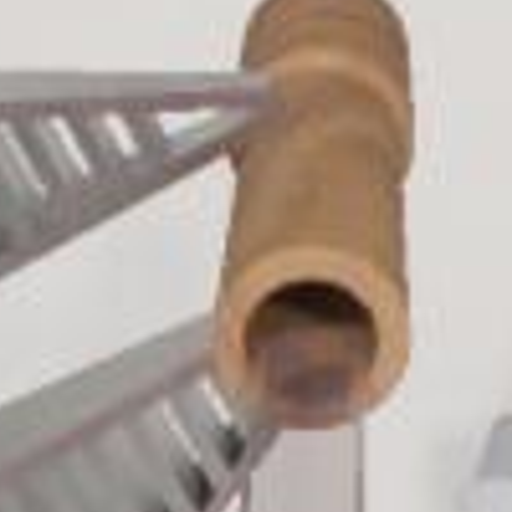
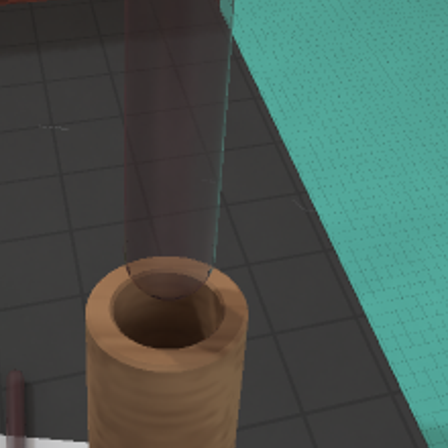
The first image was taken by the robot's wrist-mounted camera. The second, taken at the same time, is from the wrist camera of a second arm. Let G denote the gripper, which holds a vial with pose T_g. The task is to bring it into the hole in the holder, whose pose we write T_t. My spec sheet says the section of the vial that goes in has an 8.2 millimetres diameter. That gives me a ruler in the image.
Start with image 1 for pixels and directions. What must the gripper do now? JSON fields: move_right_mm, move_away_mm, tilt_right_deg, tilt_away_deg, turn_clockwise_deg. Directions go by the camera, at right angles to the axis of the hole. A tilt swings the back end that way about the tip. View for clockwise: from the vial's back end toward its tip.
{"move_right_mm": 0.0, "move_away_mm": 0.0, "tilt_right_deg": 0, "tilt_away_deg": 0, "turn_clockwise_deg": 0}
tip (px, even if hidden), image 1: [310, 356]
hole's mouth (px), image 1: [311, 343]
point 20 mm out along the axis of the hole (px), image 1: [304, 474]
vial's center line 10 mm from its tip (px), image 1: [307, 419]
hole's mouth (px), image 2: [167, 306]
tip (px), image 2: [168, 287]
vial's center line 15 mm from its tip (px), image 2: [174, 150]
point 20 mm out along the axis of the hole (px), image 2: [175, 122]
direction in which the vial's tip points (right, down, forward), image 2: [-0.06, 0.87, 0.49]
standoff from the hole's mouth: 2 mm
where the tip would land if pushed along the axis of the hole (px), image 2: [167, 306]
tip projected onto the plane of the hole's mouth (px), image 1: [311, 343]
